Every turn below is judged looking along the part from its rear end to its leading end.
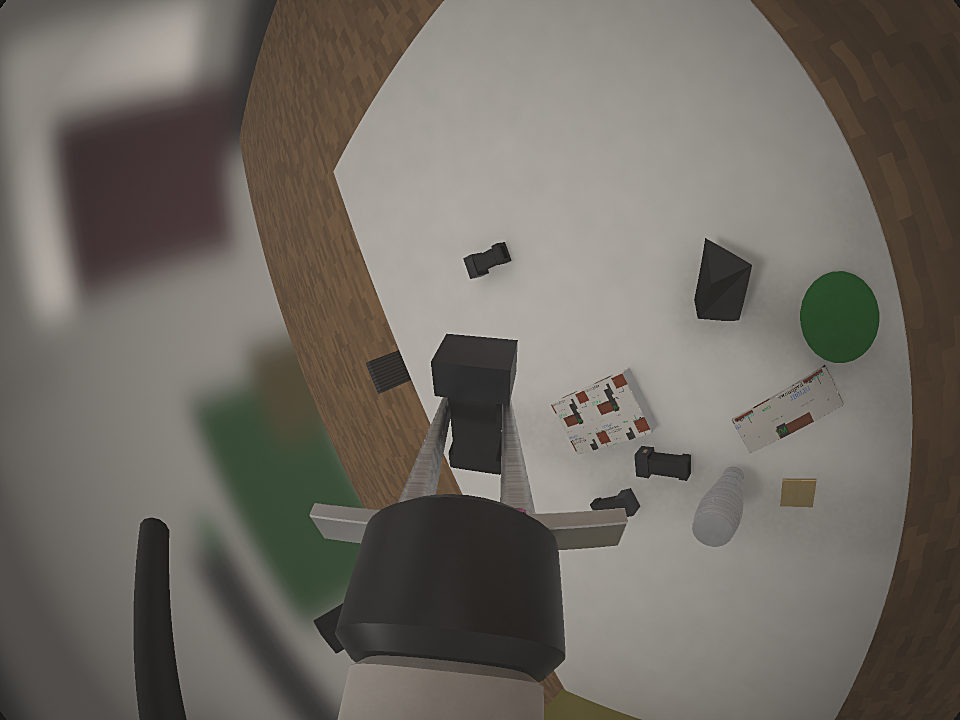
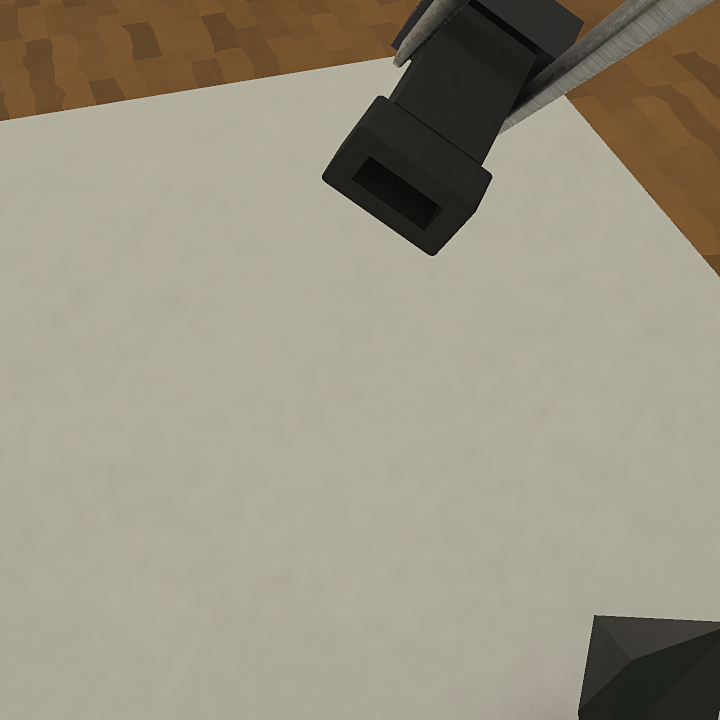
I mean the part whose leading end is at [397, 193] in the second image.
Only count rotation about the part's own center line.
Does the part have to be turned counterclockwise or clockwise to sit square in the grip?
Counterclockwise
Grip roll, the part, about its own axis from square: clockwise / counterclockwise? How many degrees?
Clockwise, 8°
